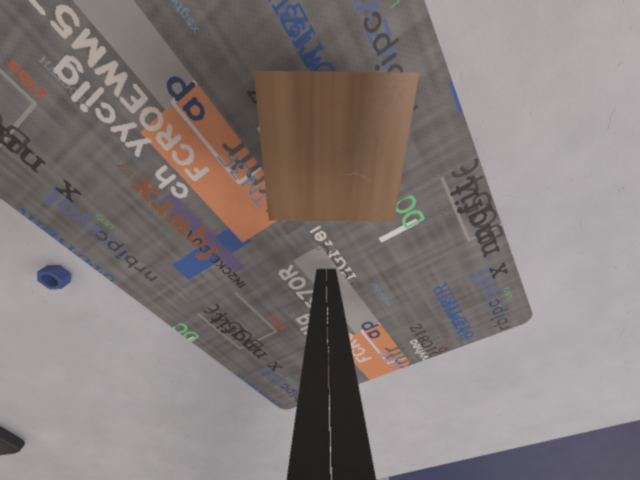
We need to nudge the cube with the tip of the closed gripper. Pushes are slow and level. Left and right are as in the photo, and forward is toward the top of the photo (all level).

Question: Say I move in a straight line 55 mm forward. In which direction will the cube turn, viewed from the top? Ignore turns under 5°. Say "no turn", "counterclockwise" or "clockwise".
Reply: no turn

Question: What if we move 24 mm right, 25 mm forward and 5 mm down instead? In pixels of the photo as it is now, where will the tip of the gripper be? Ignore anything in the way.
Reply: [373, 228]

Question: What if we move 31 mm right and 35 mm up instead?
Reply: [400, 325]

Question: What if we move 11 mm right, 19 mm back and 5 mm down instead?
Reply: [343, 294]

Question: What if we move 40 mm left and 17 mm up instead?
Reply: [245, 295]
